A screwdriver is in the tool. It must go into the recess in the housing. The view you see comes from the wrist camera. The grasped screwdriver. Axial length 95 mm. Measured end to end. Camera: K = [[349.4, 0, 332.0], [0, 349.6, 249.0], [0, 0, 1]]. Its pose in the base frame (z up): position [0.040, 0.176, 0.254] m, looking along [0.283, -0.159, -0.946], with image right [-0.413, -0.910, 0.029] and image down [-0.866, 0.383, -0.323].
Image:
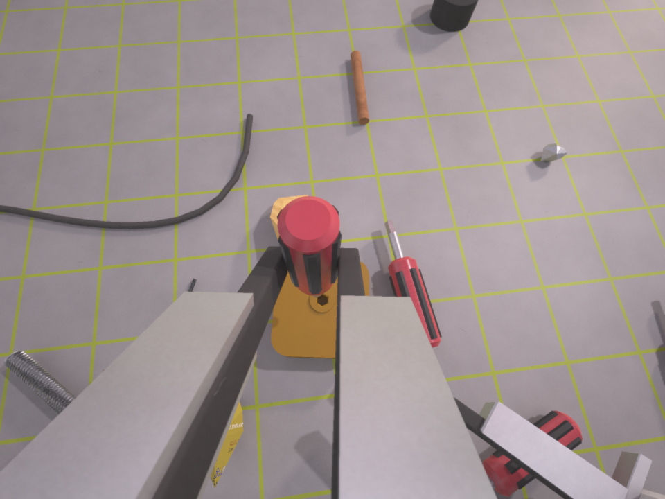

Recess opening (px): [322, 299]
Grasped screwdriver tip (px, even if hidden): [316, 292]
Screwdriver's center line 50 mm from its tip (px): [313, 264]
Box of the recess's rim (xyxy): [317, 294, 327, 305]
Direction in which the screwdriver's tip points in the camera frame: [-0.02, 0.36, 0.93]
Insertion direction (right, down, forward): [-0.03, 0.32, 0.95]
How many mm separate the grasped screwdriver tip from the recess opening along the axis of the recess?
Unclear from nearly end-on: about 14 to 38 mm. A side view would help.
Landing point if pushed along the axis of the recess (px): [316, 302]
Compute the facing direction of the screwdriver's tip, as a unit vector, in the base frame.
[-0.04, 0.01, -1.00]
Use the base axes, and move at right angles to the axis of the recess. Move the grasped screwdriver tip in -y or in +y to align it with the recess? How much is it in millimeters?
-y, 4.0 mm
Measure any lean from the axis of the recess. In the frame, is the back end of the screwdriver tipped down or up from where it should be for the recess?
up
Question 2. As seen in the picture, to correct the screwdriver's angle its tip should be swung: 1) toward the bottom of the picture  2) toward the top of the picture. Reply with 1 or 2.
2
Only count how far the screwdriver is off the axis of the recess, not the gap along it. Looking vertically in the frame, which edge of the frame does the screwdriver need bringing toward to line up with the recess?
The top edge
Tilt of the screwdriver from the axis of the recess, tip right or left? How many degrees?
Right, 1°
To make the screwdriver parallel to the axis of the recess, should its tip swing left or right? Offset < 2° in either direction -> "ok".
ok
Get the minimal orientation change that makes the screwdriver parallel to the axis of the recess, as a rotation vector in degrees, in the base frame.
[0, -3, 0]
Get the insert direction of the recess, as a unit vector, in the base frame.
[0.00, 0.00, -1.00]
